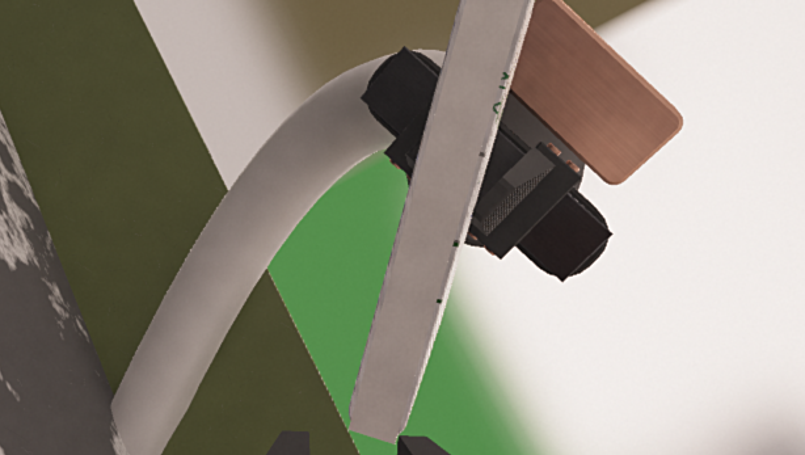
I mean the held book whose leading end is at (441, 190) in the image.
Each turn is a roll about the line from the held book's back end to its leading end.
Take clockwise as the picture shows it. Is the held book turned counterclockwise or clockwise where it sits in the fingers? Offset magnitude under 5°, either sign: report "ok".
Counterclockwise
